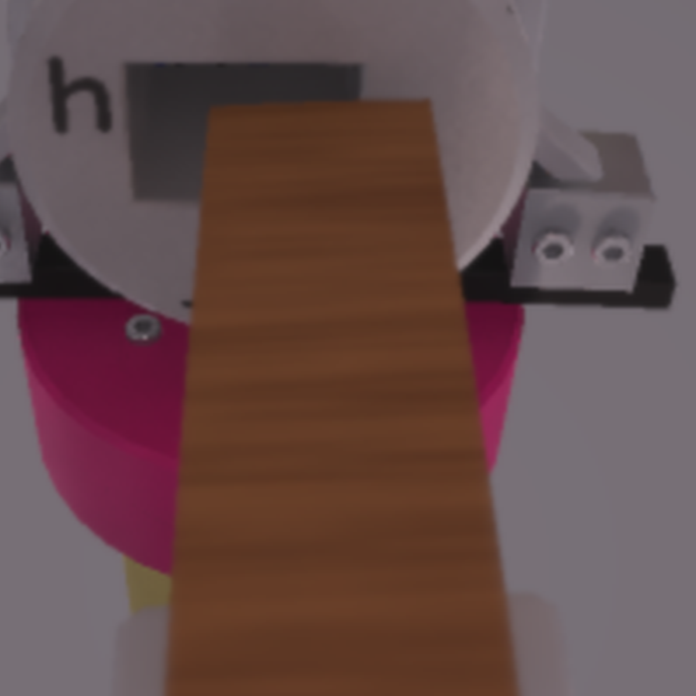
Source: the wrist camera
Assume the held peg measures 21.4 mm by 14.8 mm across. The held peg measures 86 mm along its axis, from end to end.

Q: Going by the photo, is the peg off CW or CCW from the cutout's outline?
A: It's off 3.7° CCW.
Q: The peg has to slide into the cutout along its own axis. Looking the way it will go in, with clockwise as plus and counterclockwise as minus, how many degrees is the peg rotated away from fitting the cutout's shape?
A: -3.7°
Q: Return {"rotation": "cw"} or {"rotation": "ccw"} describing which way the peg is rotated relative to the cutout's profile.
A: {"rotation": "ccw"}
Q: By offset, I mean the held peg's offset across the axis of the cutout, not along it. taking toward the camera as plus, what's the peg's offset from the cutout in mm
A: -1.9 mm
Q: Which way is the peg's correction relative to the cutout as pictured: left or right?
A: Left
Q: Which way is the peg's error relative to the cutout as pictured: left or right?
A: Right
